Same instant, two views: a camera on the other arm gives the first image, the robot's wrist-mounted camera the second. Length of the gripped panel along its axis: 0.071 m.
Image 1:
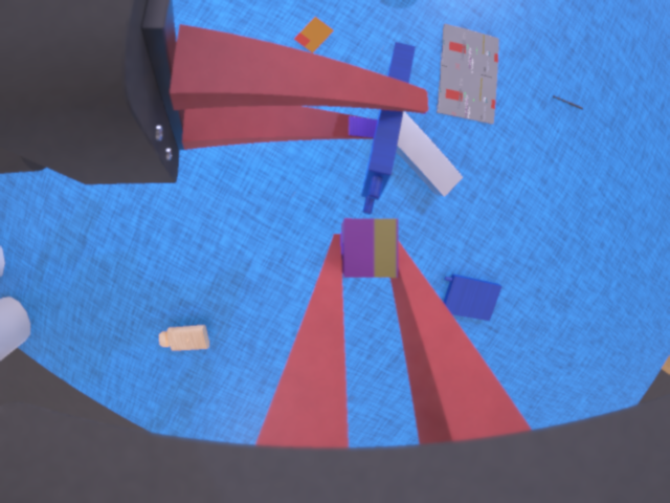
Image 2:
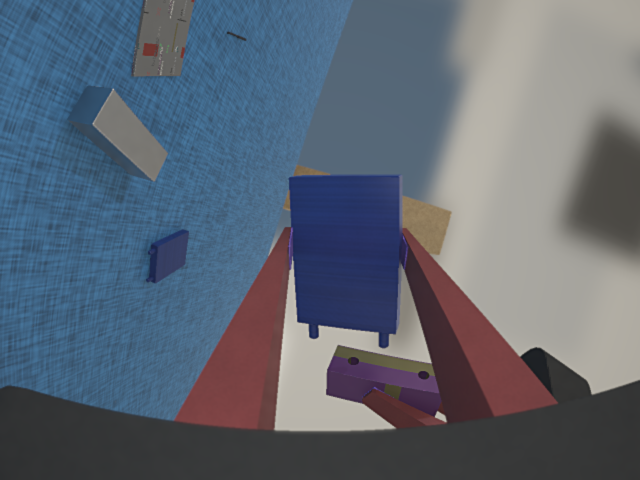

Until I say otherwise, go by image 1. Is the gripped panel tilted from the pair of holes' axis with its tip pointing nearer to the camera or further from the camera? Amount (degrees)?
Nearer, 8°

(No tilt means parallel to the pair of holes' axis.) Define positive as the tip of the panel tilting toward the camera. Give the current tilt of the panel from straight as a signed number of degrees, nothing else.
8

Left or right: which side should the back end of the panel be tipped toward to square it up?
Left

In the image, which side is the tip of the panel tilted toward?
Left

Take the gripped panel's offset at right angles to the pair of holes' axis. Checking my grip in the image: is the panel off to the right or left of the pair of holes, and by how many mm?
Right, 1.8 mm

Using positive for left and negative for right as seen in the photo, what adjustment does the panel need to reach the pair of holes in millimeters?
+1.8 mm

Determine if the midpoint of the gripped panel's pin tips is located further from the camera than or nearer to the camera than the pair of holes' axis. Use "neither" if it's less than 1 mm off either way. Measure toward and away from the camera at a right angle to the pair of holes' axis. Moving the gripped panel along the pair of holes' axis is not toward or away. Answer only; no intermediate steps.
Further

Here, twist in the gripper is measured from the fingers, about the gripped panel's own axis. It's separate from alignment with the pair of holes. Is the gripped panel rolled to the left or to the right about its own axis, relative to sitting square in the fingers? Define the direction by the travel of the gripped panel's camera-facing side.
Left

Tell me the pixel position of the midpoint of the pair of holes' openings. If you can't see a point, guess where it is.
[365, 221]

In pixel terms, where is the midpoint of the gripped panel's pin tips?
[369, 206]

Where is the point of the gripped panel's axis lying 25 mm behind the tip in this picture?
[381, 153]

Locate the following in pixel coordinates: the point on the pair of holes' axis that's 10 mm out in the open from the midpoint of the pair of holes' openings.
[365, 195]

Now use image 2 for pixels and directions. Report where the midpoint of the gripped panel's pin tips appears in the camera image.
[347, 342]

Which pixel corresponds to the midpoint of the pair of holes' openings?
[388, 368]

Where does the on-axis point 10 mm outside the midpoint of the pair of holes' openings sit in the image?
[391, 352]

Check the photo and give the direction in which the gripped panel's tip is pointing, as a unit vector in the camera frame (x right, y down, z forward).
[0.04, 0.97, 0.24]

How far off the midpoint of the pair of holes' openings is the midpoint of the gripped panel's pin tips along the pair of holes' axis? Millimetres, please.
7.4 mm

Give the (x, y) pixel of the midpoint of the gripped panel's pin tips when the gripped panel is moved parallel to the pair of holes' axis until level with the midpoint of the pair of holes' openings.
[347, 353]

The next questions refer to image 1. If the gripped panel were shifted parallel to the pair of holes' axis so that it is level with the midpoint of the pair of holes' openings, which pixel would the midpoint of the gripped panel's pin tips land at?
[370, 223]
